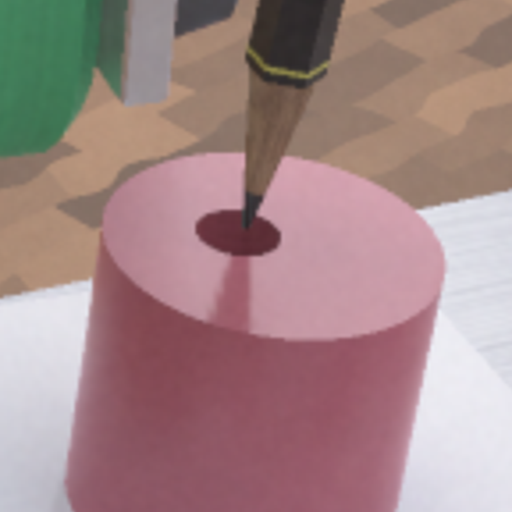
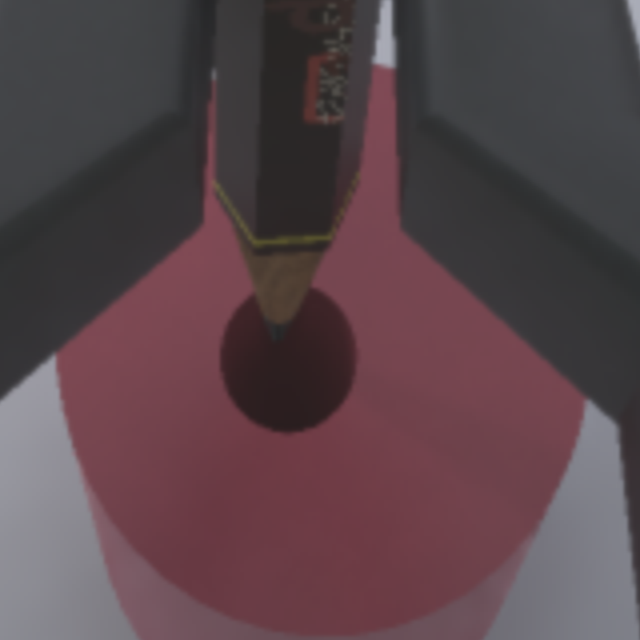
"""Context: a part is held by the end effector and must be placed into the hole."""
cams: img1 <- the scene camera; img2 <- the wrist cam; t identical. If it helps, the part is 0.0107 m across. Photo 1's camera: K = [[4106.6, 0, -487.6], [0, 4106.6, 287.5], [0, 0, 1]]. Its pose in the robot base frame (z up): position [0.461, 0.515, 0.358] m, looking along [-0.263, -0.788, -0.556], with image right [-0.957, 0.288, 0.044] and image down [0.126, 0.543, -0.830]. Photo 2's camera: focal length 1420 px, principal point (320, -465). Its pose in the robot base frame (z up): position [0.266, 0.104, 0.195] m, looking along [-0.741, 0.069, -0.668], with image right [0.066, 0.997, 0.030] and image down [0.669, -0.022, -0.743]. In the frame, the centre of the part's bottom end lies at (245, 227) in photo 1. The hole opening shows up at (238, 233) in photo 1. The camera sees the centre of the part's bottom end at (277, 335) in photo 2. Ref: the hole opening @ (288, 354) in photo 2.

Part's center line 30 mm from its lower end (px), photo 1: (293, 34)
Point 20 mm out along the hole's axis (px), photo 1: (260, 104)
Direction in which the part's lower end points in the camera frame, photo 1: [-0.11, 0.82, 0.56]
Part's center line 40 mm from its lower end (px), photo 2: (293, 76)
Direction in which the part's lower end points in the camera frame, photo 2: [-0.05, 0.78, 0.62]
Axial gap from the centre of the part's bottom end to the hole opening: 0.2 mm
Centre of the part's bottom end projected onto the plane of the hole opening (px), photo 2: (277, 336)
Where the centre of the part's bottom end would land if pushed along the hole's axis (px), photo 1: (245, 228)

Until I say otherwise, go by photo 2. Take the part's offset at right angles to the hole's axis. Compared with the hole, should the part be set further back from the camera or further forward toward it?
Further forward

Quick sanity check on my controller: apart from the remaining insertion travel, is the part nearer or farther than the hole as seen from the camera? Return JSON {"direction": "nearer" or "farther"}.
{"direction": "farther"}

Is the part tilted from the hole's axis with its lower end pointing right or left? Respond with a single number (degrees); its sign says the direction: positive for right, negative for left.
-1

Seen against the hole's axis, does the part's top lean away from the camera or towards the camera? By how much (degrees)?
Away, 3°

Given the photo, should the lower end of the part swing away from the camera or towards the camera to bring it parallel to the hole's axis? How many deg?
Away, 3°

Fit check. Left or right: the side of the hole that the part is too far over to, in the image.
Left

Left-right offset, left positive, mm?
1.0 mm

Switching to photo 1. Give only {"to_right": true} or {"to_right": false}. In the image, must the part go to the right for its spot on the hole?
{"to_right": false}

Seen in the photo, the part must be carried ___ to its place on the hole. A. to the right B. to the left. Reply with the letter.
B
